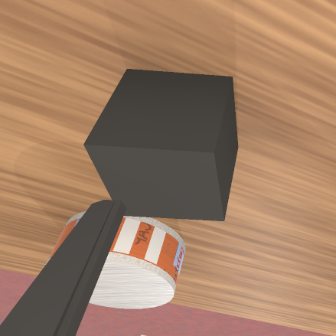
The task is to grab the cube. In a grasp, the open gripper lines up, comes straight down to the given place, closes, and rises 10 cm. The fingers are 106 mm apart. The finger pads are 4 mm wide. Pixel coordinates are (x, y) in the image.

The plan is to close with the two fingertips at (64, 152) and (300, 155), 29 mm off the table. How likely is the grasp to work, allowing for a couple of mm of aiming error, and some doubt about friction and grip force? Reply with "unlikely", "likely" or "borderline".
likely
